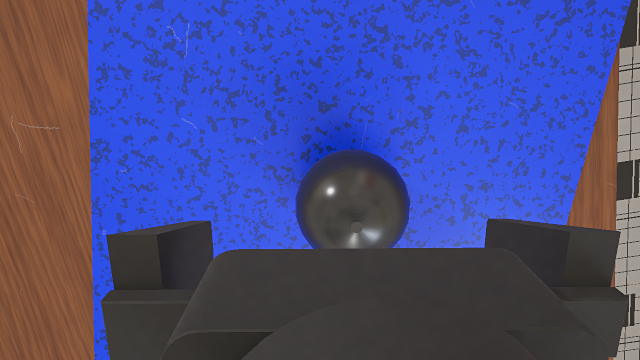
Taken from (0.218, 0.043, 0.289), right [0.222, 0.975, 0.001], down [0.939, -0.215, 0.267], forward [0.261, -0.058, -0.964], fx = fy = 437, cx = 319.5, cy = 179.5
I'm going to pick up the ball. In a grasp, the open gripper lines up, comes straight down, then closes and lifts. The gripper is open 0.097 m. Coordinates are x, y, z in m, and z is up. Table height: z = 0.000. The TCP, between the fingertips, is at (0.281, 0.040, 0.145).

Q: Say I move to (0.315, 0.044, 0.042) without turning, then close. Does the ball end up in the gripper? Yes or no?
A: Yes

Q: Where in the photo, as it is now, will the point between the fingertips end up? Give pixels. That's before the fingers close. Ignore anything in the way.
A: (356, 220)
